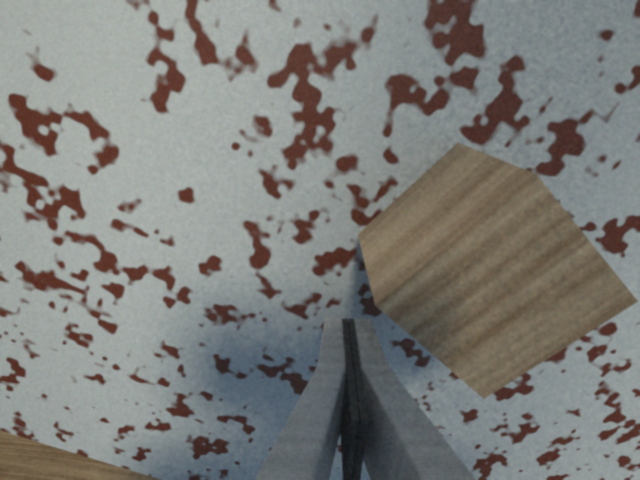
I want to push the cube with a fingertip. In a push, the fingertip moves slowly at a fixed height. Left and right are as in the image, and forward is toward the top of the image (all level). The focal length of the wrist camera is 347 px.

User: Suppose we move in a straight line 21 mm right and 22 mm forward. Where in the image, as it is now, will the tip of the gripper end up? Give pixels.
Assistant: (426, 286)

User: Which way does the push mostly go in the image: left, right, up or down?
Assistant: right

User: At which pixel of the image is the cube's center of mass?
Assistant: (469, 261)

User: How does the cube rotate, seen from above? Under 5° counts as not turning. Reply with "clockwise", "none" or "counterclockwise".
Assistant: none

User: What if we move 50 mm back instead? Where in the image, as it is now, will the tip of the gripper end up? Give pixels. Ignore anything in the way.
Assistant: (341, 461)
